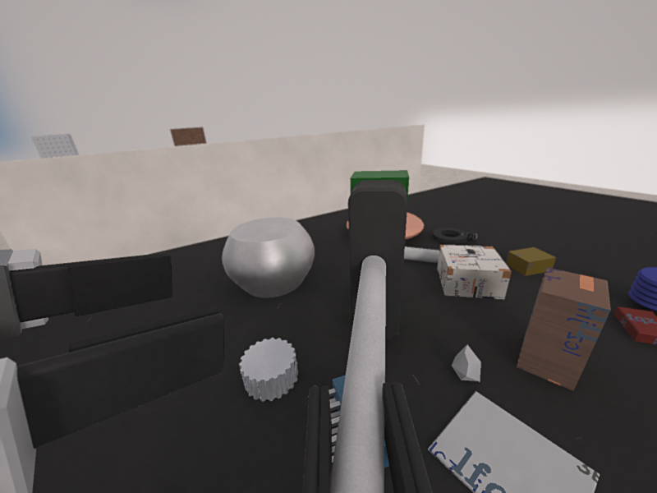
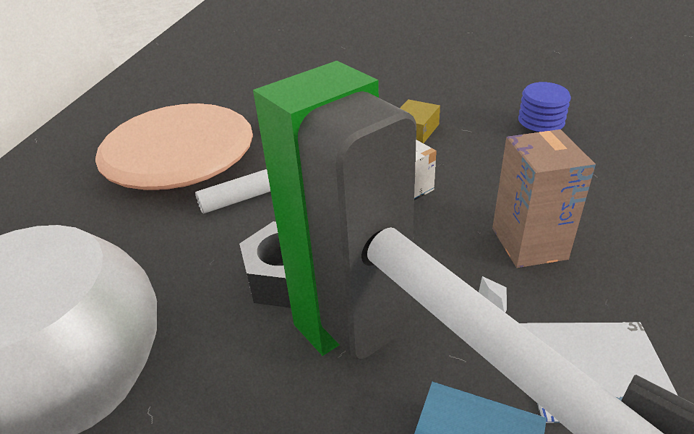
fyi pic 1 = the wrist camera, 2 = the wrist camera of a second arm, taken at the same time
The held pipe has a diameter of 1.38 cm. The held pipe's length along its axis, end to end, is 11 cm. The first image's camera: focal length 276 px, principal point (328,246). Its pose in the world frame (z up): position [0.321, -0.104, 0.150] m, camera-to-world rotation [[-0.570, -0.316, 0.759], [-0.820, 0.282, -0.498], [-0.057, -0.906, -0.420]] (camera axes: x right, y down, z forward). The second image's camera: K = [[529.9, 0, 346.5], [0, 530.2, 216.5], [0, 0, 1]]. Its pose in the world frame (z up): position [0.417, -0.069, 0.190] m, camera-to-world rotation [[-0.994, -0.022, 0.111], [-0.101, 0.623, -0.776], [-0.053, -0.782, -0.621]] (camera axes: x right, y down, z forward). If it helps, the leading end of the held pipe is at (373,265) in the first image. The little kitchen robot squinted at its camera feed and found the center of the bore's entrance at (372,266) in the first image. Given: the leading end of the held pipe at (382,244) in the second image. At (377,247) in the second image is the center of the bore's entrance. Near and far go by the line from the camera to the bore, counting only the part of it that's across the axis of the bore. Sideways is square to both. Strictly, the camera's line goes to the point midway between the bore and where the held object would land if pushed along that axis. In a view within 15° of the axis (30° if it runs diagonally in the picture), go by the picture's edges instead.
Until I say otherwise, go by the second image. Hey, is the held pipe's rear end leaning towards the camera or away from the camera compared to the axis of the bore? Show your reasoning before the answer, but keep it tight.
If it were straight, the held pipe would be seen about 55° from end-on
It's seen about 58° from end-on
Its rear end leans 58 - 55 = 3° away from the camera, so its tip points towards the camera
Final answer: away

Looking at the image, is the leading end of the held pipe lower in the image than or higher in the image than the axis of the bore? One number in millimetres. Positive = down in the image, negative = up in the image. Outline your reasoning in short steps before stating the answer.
Tip at (382,244), bore at (377,247)
Gap along the axis ≈ 1.4 mm
Pushed straight in, it lands at (380,242)
Its miss has a component of 5.3 px up in the image
Scale that way ≈ 2.93 px/mm
Offset = 5.3 / 2.93 = 1.8 mm
Final answer: -1.8

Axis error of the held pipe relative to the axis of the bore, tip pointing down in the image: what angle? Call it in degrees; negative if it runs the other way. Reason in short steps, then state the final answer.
Tip at (382,244)
50 mm back along its center line: (500,339)
If it were straight, that would be at (499,334)
The difference has a component of 3.4 px down in the image
At about 3.56 px/mm, that's 3.4 / 3.56 = 1.0 mm
Its rear end leans asin(1.0 / 50) = 1° that way, so its tip points up in the image
Final answer: -1
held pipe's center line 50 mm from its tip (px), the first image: (368,327)
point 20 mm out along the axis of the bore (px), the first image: (369,285)
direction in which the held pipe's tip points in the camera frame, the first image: [0.18, -0.48, 0.86]
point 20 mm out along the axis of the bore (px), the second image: (418,279)
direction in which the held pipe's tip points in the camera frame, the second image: [-0.63, -0.50, 0.59]
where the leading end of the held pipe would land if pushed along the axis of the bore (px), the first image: (373,264)
